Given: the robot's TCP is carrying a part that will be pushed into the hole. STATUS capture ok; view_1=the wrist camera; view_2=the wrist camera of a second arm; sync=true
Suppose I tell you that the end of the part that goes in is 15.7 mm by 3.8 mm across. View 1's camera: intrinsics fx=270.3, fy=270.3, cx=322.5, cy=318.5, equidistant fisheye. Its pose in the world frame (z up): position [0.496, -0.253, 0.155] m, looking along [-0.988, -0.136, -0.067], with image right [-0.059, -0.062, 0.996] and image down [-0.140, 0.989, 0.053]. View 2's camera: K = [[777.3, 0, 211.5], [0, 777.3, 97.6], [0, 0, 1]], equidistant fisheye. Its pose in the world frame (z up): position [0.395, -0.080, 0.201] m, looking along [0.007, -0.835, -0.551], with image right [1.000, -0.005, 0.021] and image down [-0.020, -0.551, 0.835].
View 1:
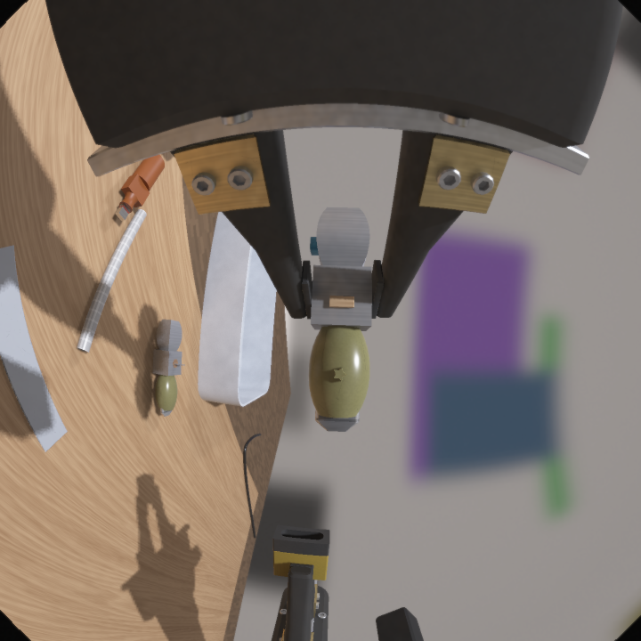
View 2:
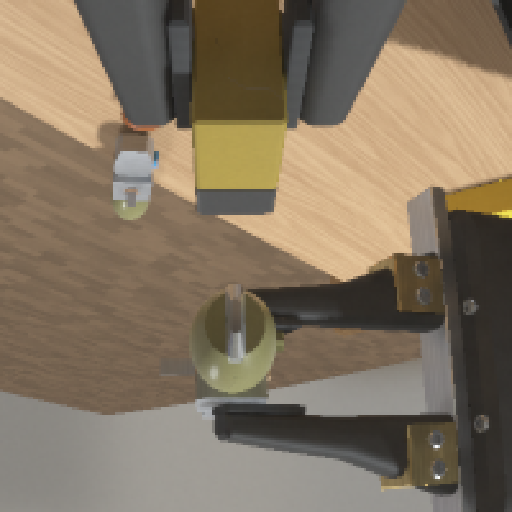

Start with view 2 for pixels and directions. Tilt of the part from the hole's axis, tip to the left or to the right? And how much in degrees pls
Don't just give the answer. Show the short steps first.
Tip at (236, 315)
50 mm back along its center line: (229, 369)
If it were straight, that would be at (231, 372)
The difference has a component of 1.8 px to the left
At about 3.94 px/mm, that's 1.8 / 3.94 = 0.5 mm
Its tail end leans asin(0.5 / 50) = 1° that way, so its tip points to the right
Answer: right, 1 degree

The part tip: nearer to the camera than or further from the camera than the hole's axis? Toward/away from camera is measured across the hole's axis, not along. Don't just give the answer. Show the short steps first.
View 2: tip at (236, 315), hole at (234, 142)
View 1: tip at (336, 430), hole at (302, 534)
Let g be the gap along the axis, d the offset away from view 2's camera, and s the offset to the right in view 2
s ≈ 1.9 mm
In view 2 it looks 33.7 mm out along the axis: 0.5 g - 0.87 d + 0.02 s = 33.7
In view 1 it looks 37.5 mm out along the axis: 0.79 g + 0.01 d - 0.62 s = 37.5
Solving: g = 49.1 mm, d = -10.5 mm
Answer: nearer

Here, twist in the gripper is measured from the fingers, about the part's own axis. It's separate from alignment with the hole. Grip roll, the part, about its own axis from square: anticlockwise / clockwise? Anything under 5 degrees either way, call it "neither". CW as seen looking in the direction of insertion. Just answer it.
neither

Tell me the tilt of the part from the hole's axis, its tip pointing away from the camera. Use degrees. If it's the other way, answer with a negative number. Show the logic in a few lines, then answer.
Tip at (236, 315)
50 mm back along its center line: (229, 369)
If it were straight, that would be at (231, 372)
The difference has a component of 3.4 px further from the camera
At about 3.76 px/mm, that's 3.4 / 3.76 = 0.9 mm
Its tail end leans asin(0.9 / 50) = 1° that way, so its tip points nearer to the camera
Answer: -1

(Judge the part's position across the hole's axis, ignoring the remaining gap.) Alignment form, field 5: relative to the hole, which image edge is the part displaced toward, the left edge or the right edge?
Right edge

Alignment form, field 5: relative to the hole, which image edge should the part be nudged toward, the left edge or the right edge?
Left edge
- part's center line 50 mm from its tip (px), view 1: (341, 292)
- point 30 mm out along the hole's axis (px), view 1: (304, 474)
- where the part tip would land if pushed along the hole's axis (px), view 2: (244, 209)
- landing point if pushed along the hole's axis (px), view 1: (328, 538)

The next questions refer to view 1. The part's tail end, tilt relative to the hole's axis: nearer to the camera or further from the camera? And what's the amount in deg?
0 degrees

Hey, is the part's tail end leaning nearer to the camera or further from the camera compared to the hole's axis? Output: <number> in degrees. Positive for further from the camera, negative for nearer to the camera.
0
